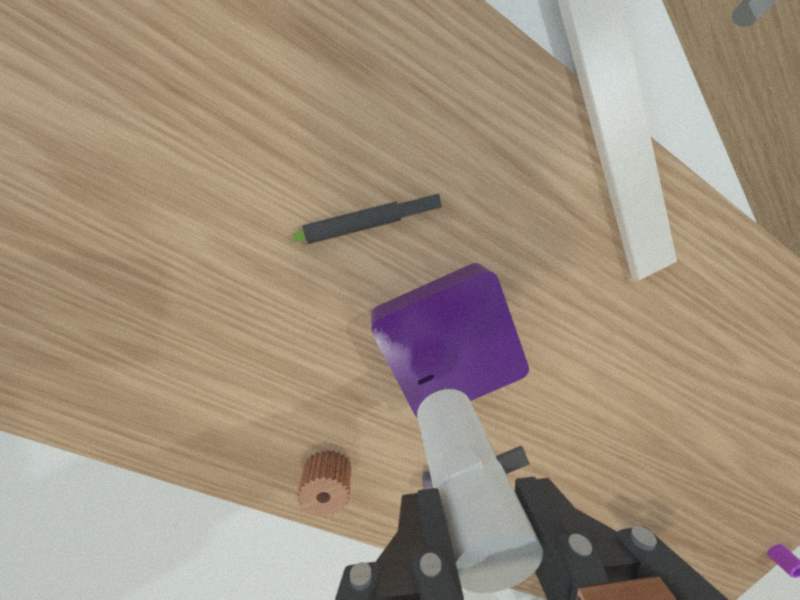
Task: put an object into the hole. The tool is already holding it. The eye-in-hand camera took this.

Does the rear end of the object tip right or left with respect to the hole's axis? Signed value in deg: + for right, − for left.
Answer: 0
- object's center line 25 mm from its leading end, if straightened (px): (450,431)
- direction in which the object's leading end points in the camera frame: [-0.10, -0.31, 0.94]
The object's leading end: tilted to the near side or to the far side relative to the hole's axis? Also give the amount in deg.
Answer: 0°
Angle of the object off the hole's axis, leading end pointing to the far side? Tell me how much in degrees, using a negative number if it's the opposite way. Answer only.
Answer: 0
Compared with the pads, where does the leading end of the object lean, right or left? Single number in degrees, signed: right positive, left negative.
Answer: 0
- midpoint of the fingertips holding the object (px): (476,503)
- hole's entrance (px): (426,379)
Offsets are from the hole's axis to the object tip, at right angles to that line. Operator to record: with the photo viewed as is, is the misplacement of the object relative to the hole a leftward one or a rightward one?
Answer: Rightward
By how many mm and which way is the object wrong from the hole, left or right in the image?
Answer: 3.2 mm right
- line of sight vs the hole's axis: 33°
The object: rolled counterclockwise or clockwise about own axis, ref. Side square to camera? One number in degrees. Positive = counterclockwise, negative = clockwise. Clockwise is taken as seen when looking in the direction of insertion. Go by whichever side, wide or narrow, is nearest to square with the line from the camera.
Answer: 5
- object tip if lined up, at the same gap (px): (430,393)
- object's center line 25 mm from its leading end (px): (451,431)
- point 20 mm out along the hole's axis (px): (434,405)
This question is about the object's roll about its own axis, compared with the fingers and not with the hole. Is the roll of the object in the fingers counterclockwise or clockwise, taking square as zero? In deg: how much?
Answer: 21° counterclockwise
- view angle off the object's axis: 36°
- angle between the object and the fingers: 0°
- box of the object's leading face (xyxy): [429, 387, 445, 396]
